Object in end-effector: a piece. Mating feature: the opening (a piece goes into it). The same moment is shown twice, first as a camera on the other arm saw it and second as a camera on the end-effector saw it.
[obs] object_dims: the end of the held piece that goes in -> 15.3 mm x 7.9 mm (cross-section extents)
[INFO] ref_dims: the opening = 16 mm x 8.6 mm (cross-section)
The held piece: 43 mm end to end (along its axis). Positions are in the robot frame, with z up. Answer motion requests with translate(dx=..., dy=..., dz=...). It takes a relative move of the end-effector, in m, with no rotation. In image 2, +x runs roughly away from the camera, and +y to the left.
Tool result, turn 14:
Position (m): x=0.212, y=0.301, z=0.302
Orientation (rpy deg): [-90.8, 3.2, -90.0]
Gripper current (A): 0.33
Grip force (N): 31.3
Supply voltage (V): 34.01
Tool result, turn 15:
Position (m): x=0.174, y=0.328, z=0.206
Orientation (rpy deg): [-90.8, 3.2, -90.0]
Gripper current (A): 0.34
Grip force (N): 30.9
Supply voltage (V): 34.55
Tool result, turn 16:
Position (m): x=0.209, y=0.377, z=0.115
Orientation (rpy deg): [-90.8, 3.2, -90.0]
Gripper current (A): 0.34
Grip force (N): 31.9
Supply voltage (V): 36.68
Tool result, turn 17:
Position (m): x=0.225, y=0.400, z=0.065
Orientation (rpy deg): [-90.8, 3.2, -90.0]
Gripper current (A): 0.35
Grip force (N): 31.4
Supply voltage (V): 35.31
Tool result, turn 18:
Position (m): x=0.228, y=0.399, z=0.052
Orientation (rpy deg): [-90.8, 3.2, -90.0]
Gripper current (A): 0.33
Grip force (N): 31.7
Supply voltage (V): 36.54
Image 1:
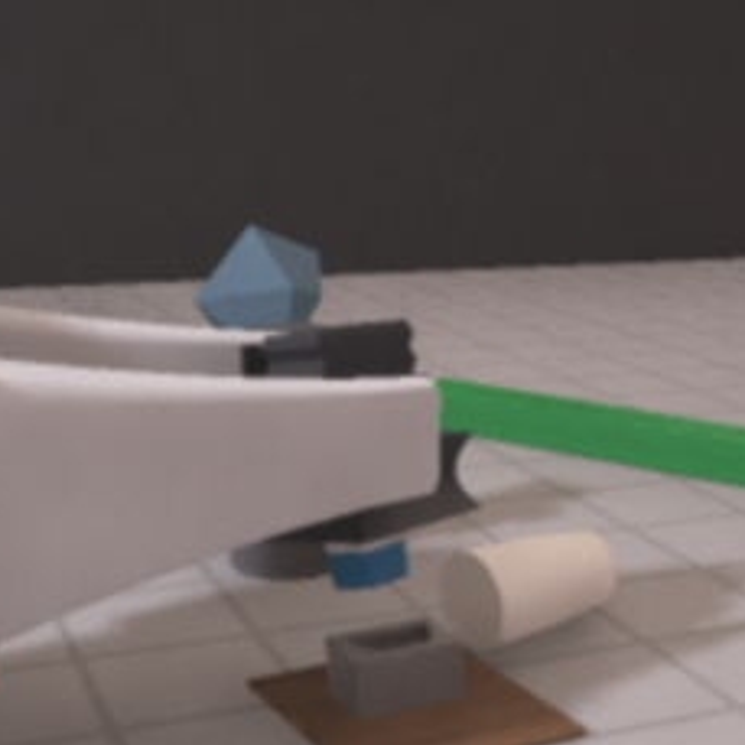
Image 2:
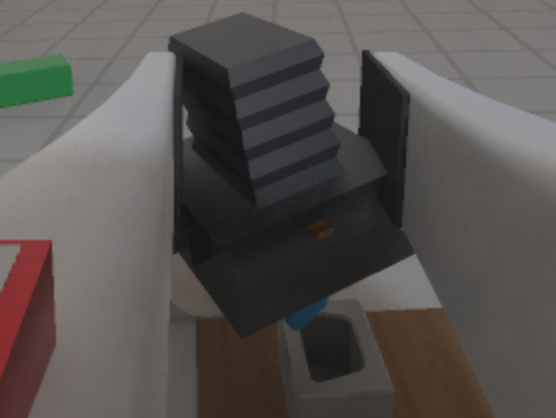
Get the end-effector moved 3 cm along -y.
translate(dx=0.000, dy=-0.030, dz=0.000)
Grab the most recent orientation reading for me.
[-90.8, 3.2, -90.0]
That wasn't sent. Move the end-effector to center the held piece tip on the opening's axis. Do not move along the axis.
translate(dx=0.000, dy=-0.006, dz=0.000)
